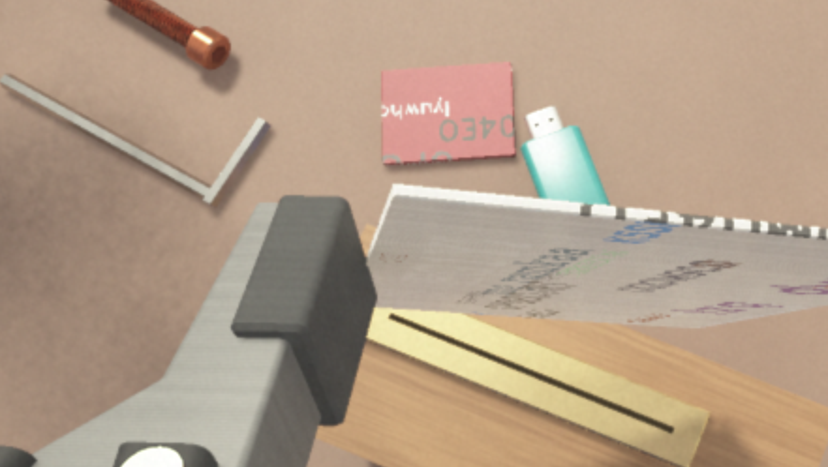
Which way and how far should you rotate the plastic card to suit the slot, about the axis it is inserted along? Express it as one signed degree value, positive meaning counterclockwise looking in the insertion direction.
-21°
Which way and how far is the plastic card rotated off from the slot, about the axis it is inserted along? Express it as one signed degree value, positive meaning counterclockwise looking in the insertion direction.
+21°
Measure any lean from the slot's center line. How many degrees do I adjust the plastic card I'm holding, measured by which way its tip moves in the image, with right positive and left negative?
18°
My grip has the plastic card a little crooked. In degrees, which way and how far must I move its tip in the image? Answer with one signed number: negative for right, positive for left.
-18°
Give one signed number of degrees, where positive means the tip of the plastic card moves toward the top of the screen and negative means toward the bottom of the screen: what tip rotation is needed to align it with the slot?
-5
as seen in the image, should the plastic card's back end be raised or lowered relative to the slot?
it should be raised.
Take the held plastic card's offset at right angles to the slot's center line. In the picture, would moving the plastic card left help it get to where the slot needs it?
Yes
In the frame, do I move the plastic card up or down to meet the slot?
down
